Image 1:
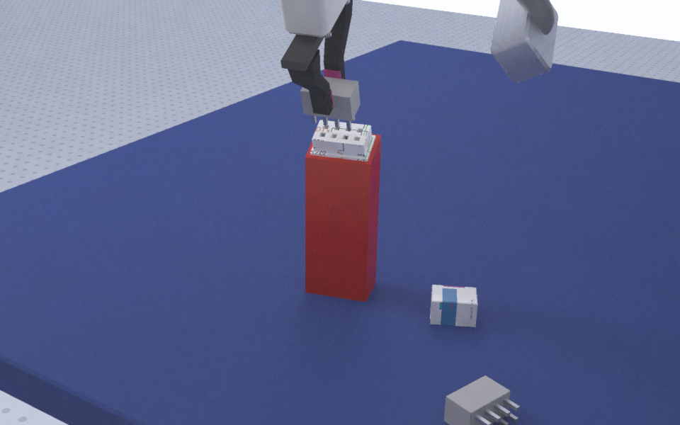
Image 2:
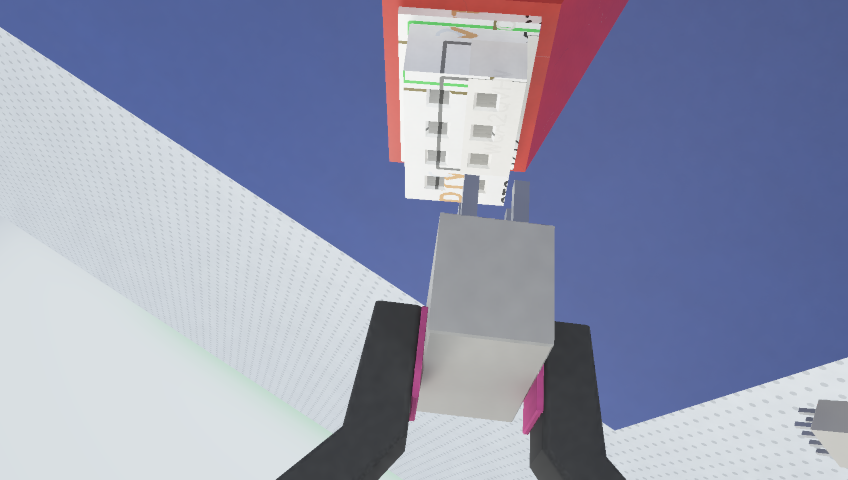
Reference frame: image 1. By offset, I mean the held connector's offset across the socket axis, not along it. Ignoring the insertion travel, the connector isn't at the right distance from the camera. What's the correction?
Move it farther from the camera.
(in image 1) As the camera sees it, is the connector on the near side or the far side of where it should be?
the near side
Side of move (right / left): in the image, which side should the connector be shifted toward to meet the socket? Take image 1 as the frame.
Right
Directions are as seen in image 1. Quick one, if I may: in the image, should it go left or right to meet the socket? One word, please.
right
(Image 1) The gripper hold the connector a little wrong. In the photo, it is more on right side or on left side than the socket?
Left side
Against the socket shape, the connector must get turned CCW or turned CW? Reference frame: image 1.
CCW
